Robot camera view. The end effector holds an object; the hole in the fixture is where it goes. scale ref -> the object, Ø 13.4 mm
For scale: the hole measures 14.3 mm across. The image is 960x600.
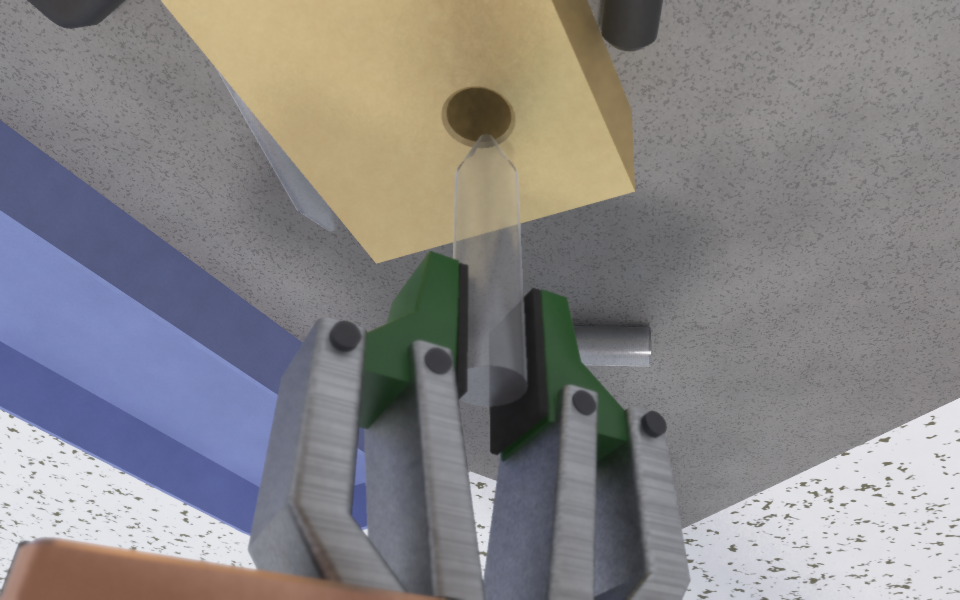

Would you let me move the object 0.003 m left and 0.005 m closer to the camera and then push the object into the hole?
Not yet. Tilt the object's back end 6 deg left, pivoting on its tip. Then make that move, and push it straight in.
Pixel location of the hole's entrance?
(478, 118)
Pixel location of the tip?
(486, 140)
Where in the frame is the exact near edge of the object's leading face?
(487, 134)
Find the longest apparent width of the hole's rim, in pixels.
65 px
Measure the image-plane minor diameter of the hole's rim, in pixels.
53 px
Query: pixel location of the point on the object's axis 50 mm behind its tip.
(487, 321)
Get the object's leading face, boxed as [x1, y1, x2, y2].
[478, 134, 493, 145]
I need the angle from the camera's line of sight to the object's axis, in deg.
41 deg
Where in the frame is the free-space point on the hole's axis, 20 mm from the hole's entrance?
(467, 178)
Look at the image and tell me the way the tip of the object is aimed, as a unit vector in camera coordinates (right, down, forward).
[0.00, -0.79, 0.61]
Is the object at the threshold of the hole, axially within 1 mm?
yes
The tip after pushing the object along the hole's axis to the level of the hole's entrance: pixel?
(486, 139)
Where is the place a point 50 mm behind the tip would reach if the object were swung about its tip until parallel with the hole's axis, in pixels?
(458, 312)
